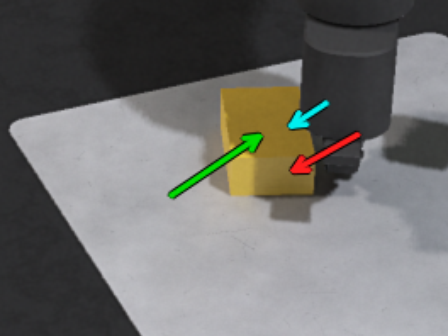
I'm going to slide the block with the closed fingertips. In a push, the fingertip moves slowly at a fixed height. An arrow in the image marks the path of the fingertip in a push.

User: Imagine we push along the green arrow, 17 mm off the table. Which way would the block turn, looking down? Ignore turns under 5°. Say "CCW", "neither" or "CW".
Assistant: CCW
